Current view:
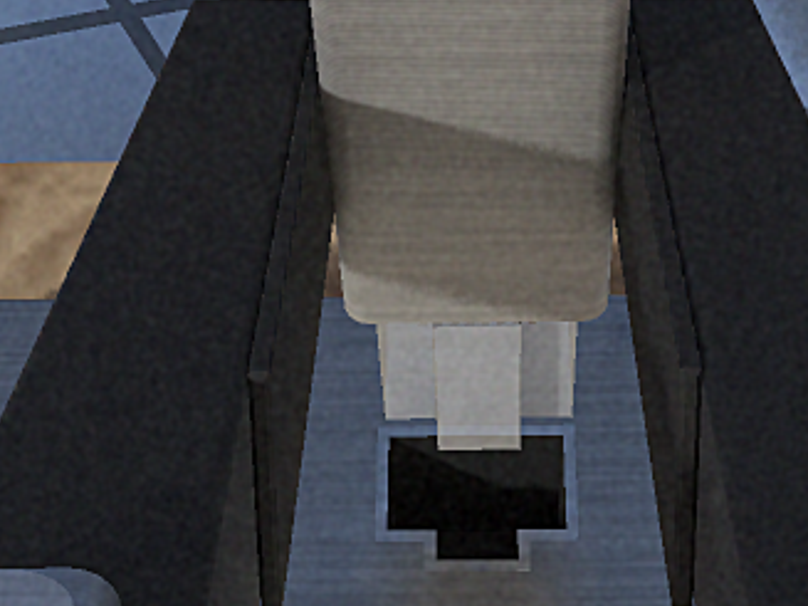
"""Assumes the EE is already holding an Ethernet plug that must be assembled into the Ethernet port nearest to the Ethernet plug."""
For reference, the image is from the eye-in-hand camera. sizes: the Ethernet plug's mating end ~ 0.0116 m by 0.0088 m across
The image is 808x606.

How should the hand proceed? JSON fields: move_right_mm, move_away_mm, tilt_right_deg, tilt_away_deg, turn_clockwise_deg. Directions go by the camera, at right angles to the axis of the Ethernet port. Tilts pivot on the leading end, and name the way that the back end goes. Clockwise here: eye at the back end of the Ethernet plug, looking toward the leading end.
{"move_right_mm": -0.2, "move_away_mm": 0.0, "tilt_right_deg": 0, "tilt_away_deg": 0, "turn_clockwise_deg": 0}
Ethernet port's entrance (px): (476, 482)
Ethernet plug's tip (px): (478, 373)
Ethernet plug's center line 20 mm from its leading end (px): (474, 192)
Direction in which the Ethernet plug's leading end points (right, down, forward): [0.01, 0.61, 0.80]
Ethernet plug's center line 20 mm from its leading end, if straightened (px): (477, 192)
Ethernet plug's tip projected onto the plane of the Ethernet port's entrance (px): (478, 482)
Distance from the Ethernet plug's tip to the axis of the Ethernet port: 0.2 mm
